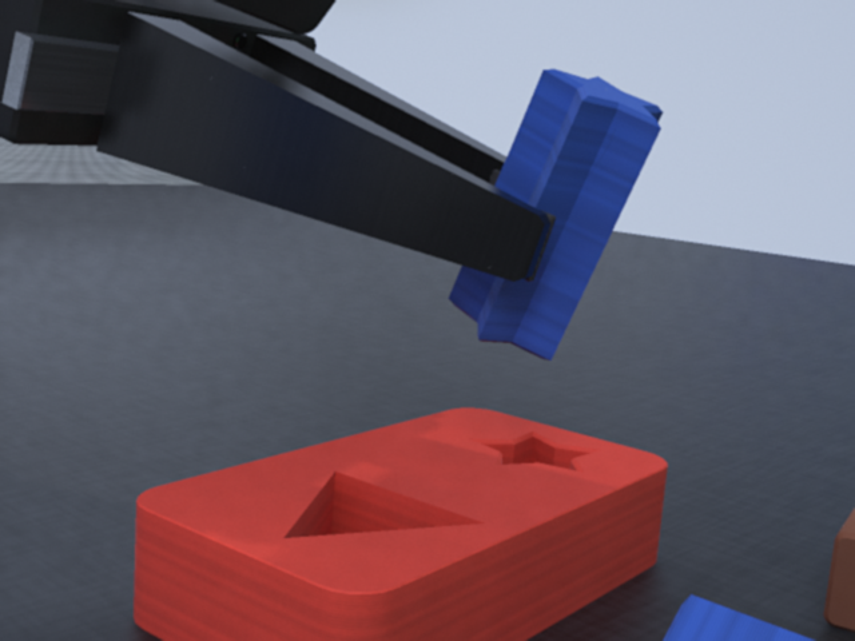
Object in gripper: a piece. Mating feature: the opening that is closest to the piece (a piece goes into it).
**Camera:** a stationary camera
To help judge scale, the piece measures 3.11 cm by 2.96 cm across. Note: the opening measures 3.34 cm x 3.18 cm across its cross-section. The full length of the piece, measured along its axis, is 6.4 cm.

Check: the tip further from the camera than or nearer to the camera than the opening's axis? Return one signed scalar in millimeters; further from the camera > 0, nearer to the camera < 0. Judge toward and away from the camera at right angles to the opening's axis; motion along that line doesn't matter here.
-17.2
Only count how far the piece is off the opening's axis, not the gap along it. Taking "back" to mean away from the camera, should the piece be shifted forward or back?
back
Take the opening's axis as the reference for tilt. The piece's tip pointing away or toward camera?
away
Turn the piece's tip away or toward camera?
toward
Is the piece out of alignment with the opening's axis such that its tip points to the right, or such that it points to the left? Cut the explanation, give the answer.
Left
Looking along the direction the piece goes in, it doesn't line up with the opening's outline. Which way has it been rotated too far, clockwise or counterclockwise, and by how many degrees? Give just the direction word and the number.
counterclockwise 10.6
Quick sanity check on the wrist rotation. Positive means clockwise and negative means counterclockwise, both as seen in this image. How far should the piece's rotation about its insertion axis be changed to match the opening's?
10.6°
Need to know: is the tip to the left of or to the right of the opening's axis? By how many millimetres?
Left, 11.0 mm
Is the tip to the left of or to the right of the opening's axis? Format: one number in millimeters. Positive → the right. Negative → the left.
-11.0
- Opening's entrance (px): (536, 450)
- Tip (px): (505, 328)
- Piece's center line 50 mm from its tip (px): (585, 149)
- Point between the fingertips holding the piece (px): (567, 245)
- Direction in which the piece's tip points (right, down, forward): [-0.34, 0.84, 0.42]
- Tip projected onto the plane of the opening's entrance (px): (493, 465)
